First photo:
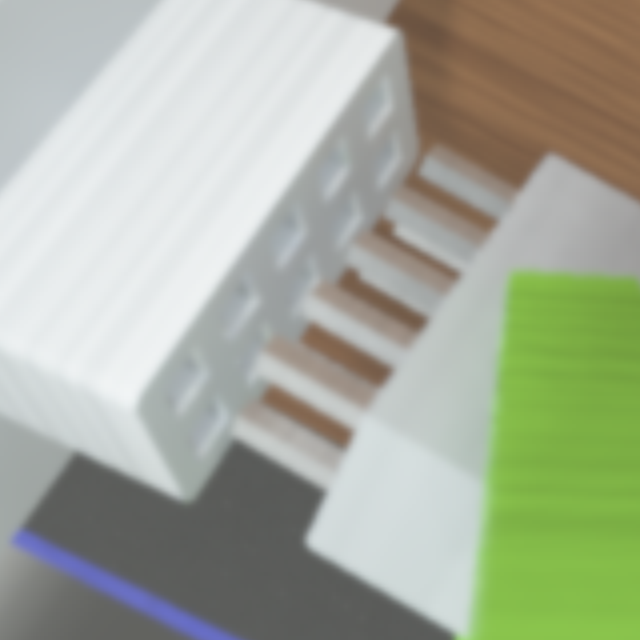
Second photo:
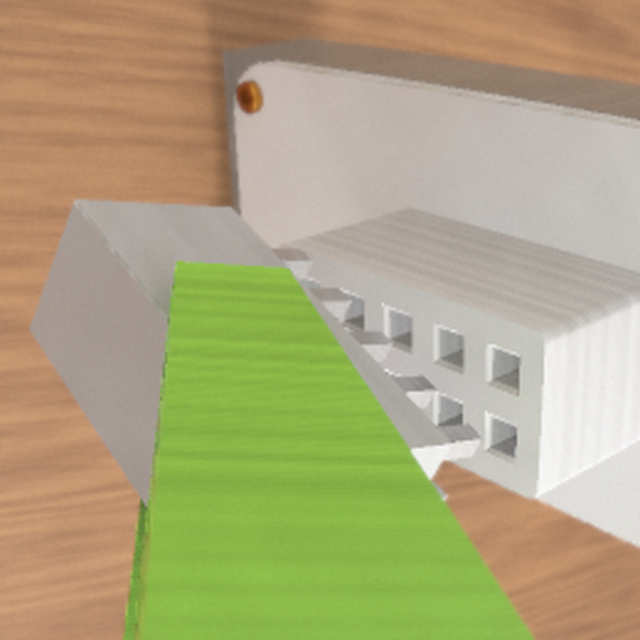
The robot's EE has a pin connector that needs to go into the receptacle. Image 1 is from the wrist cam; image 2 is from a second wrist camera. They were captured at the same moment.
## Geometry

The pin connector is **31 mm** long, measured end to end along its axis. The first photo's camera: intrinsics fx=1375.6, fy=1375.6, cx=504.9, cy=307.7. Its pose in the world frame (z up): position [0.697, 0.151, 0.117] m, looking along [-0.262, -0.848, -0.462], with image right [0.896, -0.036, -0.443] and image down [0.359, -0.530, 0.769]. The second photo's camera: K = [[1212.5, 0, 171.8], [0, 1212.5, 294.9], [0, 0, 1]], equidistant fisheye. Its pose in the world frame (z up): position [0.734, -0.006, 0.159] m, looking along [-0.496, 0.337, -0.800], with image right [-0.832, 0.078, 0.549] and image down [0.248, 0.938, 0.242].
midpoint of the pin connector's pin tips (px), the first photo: [341, 277]
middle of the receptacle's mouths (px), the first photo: [296, 262]
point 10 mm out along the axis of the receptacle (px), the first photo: [394, 302]
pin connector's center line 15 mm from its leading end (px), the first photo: [488, 361]
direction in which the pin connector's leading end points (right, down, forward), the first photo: [-0.87, -0.50, 0.04]
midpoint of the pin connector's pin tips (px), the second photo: [367, 374]
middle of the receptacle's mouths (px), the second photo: [398, 361]
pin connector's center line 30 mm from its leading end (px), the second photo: [144, 387]
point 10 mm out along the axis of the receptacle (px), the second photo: [331, 387]
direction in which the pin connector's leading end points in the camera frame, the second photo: [0.81, 0.00, 0.58]
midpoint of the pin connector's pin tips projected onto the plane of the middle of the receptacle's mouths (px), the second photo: [396, 362]
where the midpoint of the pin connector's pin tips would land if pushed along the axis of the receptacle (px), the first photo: [297, 259]
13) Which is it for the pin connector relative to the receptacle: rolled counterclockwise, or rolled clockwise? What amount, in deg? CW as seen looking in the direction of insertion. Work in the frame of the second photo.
clockwise, 22°
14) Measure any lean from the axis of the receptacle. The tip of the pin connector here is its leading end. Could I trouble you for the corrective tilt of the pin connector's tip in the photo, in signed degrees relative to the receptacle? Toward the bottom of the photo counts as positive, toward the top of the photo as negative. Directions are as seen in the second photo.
-12°
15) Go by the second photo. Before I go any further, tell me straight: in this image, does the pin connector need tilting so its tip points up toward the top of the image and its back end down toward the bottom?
Yes
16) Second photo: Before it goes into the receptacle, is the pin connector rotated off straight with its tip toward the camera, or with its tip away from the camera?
It's rotated with its tip away from the camera.
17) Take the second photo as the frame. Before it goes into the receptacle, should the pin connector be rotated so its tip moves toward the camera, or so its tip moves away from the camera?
It should be rotated so its tip moves toward the camera.
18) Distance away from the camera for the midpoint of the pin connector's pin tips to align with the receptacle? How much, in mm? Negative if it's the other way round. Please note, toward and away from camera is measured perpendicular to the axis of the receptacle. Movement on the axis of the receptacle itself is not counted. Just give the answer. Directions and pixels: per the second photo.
-0.3
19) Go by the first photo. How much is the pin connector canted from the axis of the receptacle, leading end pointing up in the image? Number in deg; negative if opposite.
8
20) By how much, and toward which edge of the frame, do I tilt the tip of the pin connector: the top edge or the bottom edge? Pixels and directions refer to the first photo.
8° toward the bottom edge
